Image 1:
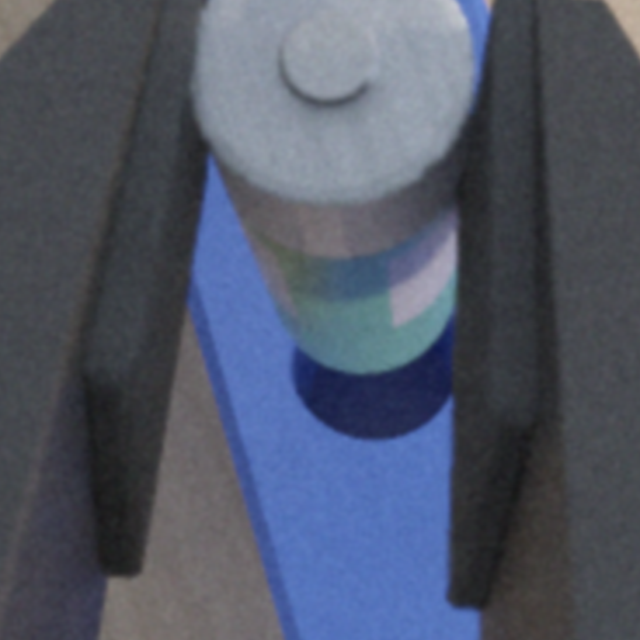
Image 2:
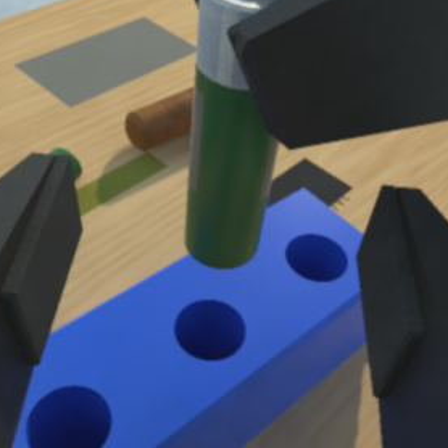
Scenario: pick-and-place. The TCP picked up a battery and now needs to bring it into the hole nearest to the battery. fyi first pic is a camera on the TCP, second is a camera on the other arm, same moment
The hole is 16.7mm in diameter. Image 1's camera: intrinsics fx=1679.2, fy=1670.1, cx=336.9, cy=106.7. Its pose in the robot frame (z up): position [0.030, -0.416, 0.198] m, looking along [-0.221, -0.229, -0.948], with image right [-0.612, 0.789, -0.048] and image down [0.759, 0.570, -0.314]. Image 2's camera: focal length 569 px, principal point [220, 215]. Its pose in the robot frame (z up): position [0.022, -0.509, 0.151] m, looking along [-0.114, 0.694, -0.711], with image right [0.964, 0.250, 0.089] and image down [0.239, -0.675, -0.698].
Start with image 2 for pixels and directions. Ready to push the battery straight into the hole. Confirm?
Yes. It's lined up and straight, so guide it straight in.
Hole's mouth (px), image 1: [374, 352]
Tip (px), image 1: [363, 282]
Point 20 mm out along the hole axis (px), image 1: [368, 310]
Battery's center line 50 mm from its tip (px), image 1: [329, 65]
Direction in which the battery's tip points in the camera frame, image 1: [0.05, 0.31, 0.95]
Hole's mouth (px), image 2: [210, 328]
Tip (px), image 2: [221, 241]
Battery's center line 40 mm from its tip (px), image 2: [246, 54]
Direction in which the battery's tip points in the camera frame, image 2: [-0.09, 0.70, 0.71]
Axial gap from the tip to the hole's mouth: 30.3 mm
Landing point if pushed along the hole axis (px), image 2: [209, 329]
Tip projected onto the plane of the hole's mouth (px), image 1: [374, 350]
